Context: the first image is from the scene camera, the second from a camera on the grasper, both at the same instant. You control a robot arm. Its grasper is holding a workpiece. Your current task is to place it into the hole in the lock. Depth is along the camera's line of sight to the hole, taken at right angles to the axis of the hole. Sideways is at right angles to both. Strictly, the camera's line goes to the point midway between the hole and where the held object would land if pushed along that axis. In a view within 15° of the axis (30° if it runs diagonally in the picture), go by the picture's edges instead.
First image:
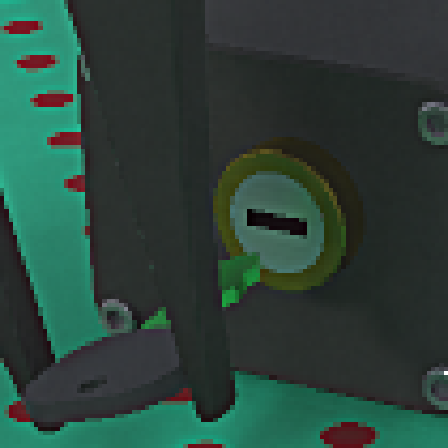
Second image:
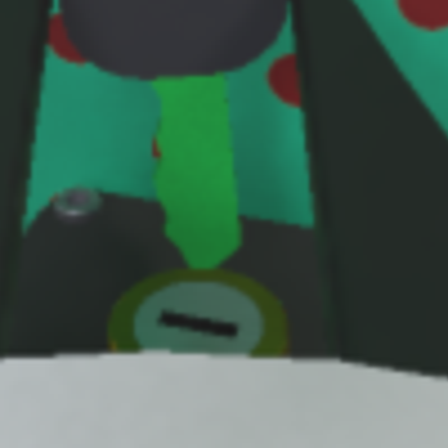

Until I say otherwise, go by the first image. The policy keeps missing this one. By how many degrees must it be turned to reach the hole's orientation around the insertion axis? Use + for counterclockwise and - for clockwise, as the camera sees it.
-16°

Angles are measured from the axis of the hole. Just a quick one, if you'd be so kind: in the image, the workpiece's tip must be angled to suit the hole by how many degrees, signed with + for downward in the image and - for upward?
+3°

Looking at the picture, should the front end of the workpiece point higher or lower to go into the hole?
lower

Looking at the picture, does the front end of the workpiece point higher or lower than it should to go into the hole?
higher

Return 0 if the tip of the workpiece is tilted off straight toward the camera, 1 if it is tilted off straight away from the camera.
1

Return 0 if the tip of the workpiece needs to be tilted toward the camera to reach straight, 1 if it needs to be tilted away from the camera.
0

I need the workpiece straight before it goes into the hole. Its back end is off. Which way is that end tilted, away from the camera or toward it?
Toward the camera.

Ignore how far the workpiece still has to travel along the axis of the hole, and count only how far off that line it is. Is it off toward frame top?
No

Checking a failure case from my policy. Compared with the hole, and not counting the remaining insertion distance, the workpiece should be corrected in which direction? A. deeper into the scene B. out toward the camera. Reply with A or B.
B

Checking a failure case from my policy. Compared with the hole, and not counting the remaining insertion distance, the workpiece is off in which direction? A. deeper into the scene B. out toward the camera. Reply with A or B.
A
